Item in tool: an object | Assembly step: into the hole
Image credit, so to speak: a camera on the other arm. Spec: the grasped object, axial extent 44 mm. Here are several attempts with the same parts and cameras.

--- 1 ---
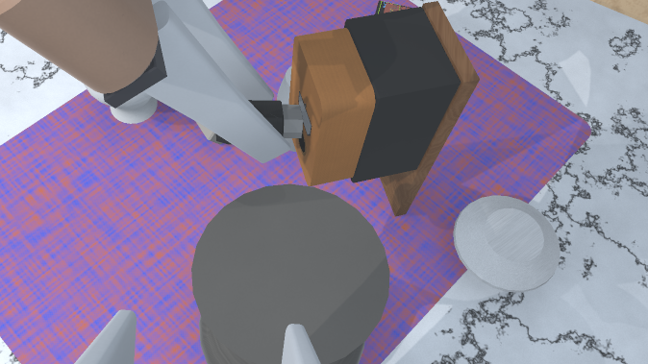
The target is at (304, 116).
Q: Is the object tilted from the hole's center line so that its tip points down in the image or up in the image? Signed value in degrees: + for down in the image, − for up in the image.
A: 11
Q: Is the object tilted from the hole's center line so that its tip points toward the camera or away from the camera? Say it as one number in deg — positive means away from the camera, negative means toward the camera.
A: -7
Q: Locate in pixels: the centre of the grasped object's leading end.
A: (300, 122)
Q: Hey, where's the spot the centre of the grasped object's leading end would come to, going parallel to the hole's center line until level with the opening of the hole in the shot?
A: (306, 121)
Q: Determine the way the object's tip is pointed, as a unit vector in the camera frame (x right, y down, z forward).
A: [1.00, 0.00, 0.05]

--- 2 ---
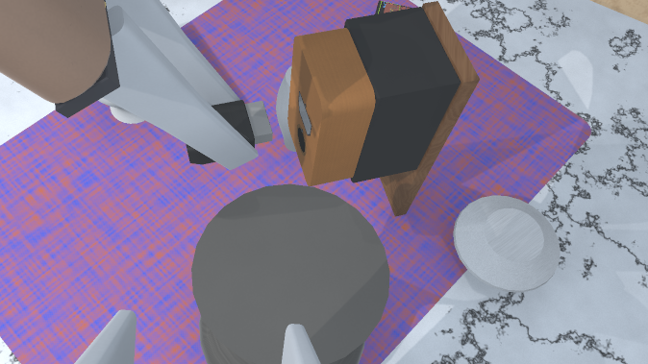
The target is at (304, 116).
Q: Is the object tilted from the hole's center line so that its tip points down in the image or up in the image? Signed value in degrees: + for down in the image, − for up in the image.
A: 0
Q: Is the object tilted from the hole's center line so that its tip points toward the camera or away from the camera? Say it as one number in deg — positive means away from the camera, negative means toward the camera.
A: 0
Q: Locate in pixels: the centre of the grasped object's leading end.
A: (267, 123)
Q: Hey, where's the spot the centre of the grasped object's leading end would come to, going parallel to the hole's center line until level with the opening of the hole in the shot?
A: (304, 116)
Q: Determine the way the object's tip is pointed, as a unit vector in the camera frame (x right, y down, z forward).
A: [0.97, -0.21, 0.13]

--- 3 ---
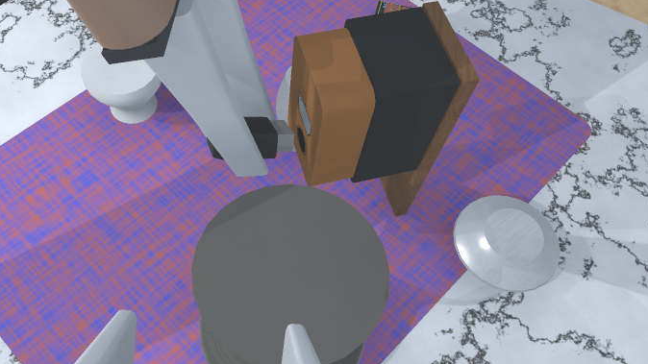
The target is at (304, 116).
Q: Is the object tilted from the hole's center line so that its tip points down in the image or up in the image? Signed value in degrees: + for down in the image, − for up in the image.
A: 9
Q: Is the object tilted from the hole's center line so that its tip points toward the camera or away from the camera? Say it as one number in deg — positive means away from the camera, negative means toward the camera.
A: 6
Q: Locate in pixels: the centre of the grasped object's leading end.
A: (288, 136)
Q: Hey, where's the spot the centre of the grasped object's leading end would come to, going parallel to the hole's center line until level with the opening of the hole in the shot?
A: (301, 134)
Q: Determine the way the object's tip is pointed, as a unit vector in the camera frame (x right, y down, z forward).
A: [0.96, -0.07, 0.26]

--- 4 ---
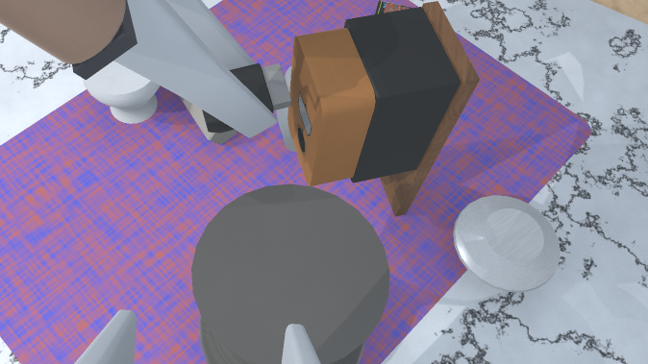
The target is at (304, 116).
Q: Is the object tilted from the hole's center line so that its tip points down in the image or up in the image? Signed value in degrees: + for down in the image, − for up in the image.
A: -3
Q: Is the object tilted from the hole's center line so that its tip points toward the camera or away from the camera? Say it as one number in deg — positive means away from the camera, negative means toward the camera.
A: -1
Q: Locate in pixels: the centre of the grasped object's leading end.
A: (285, 87)
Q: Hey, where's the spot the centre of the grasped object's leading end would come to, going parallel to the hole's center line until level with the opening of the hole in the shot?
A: (300, 84)
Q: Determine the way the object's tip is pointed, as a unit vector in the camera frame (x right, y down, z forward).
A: [0.96, -0.26, 0.10]

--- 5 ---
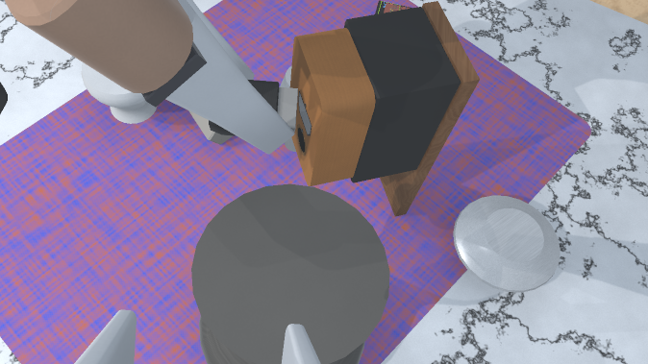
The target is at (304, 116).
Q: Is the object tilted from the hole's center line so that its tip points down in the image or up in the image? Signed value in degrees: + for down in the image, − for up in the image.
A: 15
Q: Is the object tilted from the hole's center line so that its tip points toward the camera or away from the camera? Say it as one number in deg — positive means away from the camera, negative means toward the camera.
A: -10
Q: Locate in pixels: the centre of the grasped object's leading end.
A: (296, 112)
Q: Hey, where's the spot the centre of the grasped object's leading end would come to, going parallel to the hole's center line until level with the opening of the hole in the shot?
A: (305, 110)
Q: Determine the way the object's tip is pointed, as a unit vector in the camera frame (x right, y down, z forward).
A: [1.00, 0.07, 0.01]

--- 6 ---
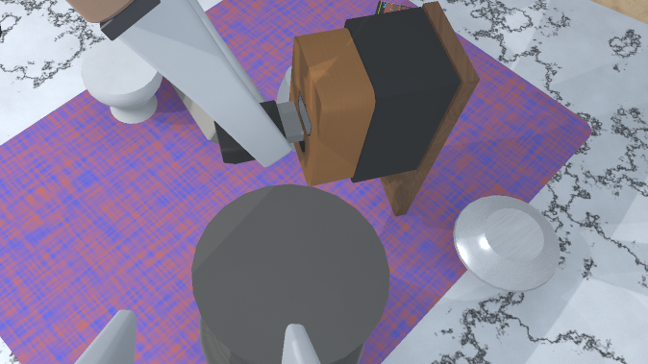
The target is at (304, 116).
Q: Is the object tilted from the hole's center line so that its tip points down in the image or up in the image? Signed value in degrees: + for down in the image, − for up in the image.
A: -1
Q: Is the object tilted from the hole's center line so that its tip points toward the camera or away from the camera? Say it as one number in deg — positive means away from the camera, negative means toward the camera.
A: -2
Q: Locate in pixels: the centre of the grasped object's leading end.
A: (298, 122)
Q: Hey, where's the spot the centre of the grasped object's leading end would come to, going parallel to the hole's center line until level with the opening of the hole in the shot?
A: (303, 121)
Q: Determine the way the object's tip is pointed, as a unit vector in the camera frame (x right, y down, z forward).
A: [0.97, -0.22, 0.10]

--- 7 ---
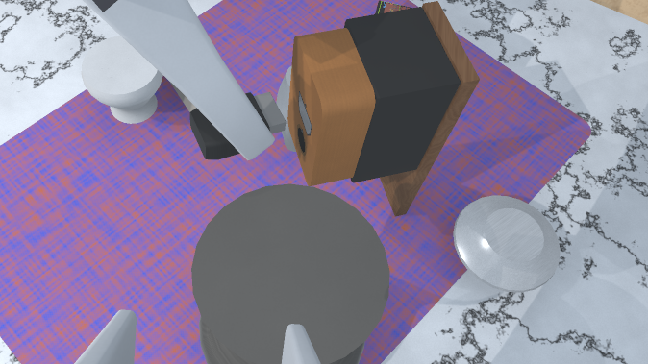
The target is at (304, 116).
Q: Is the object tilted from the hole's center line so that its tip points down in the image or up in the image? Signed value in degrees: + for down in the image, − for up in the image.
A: -4
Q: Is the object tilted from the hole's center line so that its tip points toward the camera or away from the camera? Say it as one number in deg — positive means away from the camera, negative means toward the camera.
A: 9
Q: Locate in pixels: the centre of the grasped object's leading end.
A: (276, 113)
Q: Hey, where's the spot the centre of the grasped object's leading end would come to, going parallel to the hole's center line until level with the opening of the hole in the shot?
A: (302, 108)
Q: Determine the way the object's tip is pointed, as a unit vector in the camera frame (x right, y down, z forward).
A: [0.91, -0.31, 0.27]

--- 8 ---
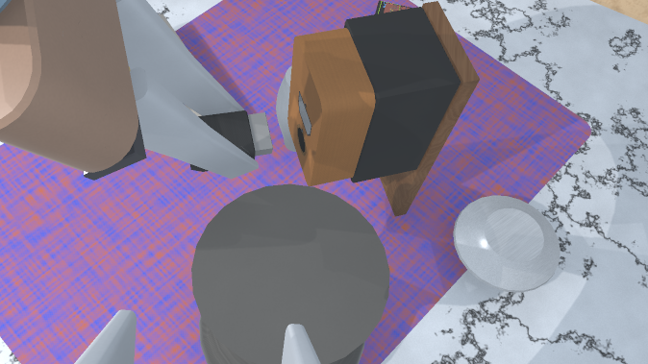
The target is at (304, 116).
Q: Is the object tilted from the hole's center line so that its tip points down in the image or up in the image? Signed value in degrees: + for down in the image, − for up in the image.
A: 3
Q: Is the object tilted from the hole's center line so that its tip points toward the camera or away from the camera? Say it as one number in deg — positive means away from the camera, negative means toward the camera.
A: 0
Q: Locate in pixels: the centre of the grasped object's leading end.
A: (268, 134)
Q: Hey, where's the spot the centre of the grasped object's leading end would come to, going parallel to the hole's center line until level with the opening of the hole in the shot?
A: (303, 128)
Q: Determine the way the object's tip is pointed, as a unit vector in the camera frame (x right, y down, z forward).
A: [0.98, -0.16, 0.15]
